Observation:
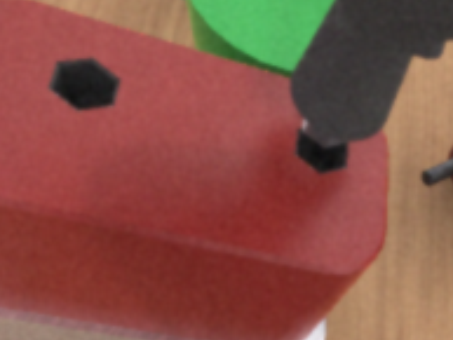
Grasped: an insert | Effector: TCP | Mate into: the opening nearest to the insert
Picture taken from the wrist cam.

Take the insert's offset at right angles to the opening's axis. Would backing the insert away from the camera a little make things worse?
Yes
